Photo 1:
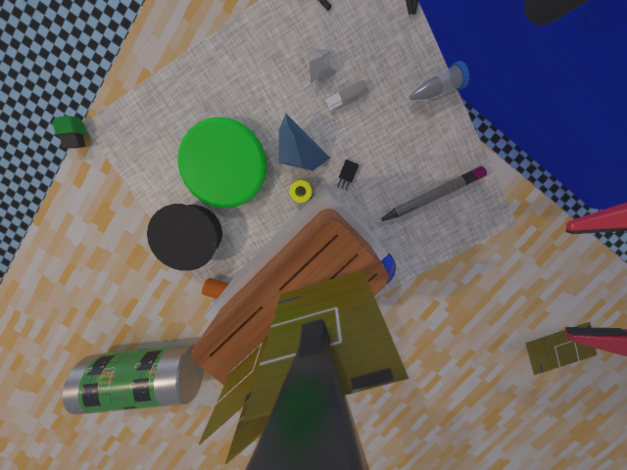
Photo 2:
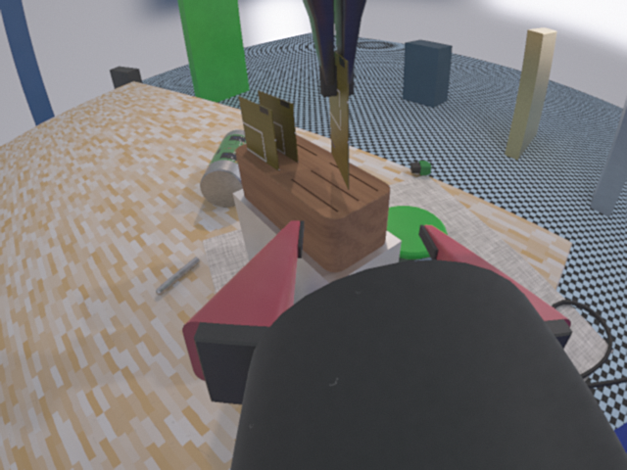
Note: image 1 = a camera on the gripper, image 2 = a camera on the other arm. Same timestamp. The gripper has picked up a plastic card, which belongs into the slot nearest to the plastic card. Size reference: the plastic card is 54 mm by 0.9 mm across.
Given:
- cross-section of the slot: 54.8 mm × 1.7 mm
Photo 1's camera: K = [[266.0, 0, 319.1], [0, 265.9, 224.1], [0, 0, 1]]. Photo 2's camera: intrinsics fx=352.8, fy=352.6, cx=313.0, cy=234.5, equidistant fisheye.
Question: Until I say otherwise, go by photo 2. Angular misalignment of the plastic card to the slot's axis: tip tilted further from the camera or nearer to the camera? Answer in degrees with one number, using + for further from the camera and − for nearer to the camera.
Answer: 0.1
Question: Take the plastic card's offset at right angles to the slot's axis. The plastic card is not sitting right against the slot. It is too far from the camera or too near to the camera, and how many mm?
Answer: Too far from the camera, by 4 mm.
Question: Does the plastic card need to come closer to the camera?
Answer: Yes.
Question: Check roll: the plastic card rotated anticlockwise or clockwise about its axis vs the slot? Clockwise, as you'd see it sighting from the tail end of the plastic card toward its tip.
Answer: clockwise
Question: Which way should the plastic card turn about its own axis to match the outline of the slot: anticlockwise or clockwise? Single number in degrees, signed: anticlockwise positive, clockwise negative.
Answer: 27.5
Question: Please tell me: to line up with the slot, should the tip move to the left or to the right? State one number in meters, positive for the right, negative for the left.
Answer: -0.005
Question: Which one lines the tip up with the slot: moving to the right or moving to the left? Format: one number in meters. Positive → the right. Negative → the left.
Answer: -0.005
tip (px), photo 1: (321, 282)
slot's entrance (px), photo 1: (327, 282)
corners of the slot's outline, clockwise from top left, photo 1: (299, 307), (356, 254), (357, 256), (300, 308)
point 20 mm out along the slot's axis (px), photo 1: (328, 296)
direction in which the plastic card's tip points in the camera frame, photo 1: [0.00, -0.21, 0.98]
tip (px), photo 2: (339, 170)
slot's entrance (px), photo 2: (333, 184)
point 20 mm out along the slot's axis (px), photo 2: (332, 160)
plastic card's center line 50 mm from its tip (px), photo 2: (338, 105)
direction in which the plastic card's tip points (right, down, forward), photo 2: [0.06, 0.75, 0.65]
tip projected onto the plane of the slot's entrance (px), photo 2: (339, 181)
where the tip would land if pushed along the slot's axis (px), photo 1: (321, 276)
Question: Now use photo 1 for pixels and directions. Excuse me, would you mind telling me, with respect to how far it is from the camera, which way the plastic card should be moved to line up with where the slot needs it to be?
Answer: Farther from the camera
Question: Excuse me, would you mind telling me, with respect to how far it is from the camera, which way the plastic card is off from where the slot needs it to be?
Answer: Too near the camera
